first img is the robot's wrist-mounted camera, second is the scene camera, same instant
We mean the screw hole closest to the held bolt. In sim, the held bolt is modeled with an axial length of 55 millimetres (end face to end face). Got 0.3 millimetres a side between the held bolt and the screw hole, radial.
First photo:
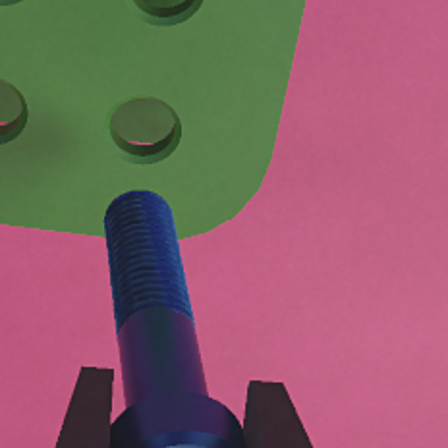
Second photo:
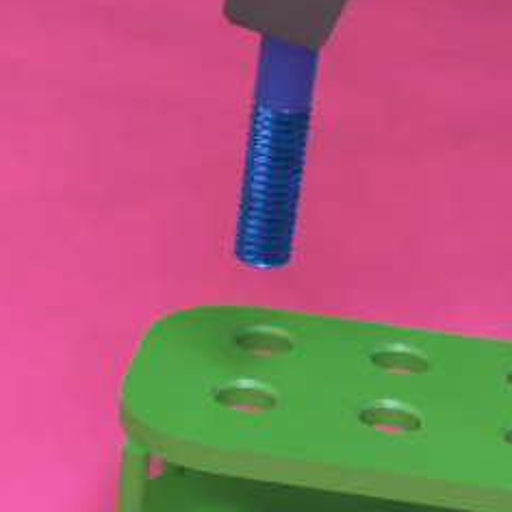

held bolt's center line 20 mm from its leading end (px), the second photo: (276, 146)
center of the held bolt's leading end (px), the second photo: (261, 255)
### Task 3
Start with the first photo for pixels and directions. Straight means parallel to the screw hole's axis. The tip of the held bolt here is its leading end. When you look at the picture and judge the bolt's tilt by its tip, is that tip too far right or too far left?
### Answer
The tip is too far left.
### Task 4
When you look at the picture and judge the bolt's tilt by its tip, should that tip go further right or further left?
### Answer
The tip should go further right.
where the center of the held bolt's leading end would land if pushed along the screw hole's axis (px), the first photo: (142, 130)
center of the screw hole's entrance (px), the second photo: (246, 394)
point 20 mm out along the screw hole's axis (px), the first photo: (138, 197)
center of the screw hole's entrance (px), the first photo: (142, 130)
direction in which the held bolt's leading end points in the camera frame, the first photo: [-0.05, -0.52, 0.86]
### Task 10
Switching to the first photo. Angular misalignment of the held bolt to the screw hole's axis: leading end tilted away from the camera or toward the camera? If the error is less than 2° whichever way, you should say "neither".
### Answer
neither
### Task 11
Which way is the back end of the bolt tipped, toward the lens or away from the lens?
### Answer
Toward the lens
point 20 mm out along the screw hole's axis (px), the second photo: (258, 285)
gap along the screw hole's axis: 25.4 mm
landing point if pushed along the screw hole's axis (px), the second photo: (247, 395)
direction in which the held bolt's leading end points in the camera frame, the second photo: [-0.12, 0.90, 0.41]
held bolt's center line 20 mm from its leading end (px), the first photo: (150, 299)
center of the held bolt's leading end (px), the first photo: (138, 217)
